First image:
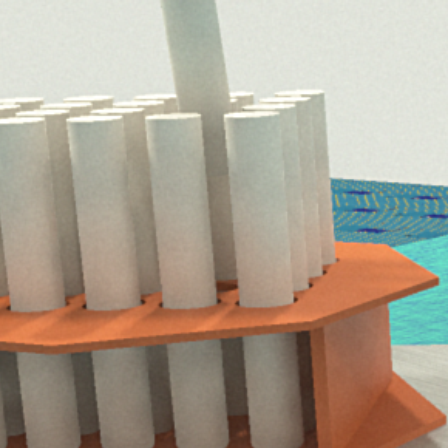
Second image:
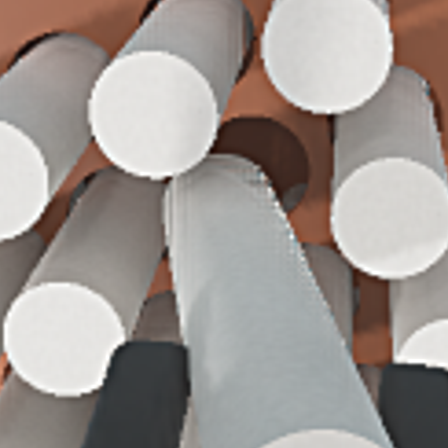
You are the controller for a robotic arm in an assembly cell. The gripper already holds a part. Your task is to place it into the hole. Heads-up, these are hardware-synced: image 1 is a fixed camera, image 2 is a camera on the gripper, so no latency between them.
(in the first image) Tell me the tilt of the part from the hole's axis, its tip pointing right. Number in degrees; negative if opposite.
4

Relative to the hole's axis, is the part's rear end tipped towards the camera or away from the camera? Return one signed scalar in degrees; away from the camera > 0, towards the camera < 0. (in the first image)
-9

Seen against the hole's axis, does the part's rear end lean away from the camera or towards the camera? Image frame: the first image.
towards

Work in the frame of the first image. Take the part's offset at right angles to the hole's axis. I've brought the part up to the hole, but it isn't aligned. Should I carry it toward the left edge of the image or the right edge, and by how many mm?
The left edge, 3.6 mm
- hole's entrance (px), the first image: (208, 288)
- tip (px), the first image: (214, 170)
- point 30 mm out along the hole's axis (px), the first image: (197, 154)
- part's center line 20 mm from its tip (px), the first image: (200, 81)
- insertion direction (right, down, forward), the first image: [0.03, 0.95, 0.31]
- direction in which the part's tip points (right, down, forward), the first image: [0.07, 0.89, 0.45]
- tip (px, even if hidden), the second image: (219, 207)
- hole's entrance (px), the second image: (252, 171)
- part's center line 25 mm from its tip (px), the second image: (241, 278)
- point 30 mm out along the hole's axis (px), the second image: (234, 247)
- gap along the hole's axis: 26.4 mm
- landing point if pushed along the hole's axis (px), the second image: (237, 145)
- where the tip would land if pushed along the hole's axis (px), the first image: (225, 287)
